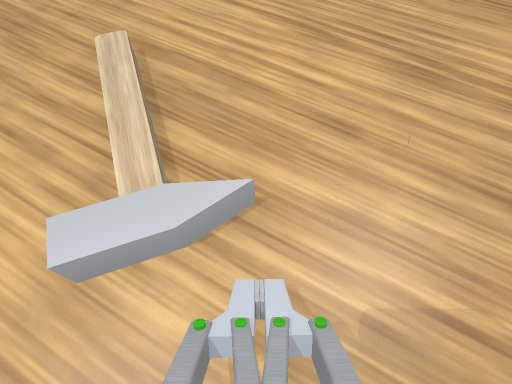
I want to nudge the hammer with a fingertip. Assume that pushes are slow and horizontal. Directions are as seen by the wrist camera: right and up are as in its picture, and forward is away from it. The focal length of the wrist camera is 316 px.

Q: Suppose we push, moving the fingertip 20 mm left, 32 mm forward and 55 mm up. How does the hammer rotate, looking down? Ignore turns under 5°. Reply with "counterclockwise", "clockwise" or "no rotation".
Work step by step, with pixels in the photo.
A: The push goes from [259, 288] to [223, 174].
In the photo, it goes mostly up.
The center of mass is at [142, 213].
The push's line passes right of the center of mass.
Pushing up, right of the center of mass, turns it counterclockwise.
Answer: counterclockwise
